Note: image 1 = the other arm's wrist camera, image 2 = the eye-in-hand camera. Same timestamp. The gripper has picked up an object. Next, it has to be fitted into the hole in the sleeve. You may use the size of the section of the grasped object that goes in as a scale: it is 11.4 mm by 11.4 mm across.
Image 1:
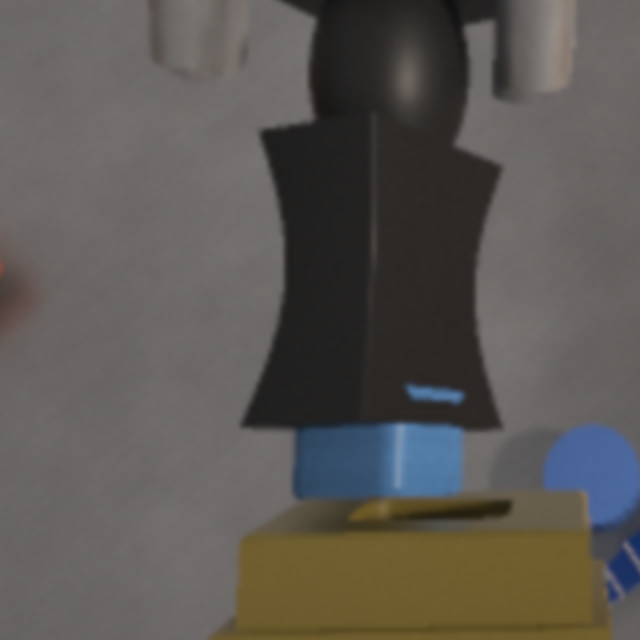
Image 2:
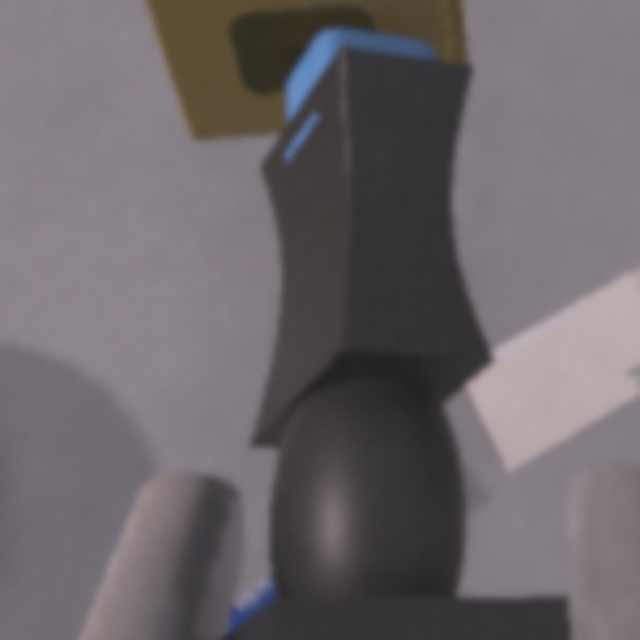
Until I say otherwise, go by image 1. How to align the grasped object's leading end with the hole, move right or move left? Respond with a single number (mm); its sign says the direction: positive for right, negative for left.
+4.7
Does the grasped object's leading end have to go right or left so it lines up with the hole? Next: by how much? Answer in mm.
4.7 mm right
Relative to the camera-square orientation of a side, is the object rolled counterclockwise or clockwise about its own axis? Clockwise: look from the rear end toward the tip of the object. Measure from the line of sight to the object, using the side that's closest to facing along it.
clockwise
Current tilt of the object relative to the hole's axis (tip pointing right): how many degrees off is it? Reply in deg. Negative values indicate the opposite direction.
0
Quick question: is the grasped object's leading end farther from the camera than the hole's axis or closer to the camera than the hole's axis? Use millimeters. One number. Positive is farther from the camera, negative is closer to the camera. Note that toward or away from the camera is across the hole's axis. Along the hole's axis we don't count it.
+1.8
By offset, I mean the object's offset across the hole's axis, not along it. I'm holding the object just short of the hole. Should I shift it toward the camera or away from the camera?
I should shift it toward the camera.
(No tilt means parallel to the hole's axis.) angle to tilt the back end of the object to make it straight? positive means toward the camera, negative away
+7°
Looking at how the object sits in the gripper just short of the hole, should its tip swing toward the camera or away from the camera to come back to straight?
Its tip should swing 7° away from the camera.
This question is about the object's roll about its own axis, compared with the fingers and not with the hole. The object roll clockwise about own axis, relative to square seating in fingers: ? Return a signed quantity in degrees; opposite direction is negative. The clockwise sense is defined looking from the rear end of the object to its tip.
+27
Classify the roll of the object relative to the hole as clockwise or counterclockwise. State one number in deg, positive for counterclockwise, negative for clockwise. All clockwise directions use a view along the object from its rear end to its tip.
-26
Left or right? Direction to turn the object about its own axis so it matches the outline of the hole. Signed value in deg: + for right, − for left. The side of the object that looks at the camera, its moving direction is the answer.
+26
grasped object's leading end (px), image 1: (378, 496)
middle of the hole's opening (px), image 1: (434, 509)
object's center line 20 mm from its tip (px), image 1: (385, 261)
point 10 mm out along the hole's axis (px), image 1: (435, 386)
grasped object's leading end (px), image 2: (361, 64)
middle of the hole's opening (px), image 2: (307, 53)
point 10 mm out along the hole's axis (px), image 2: (302, 146)
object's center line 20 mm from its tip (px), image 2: (364, 276)
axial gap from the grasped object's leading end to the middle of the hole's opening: 0.9 mm
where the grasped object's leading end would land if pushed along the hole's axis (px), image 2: (361, 56)
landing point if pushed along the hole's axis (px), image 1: (377, 508)
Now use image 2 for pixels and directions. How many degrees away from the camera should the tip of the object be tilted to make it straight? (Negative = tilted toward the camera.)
6°
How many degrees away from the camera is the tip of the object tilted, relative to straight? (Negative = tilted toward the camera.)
-6°
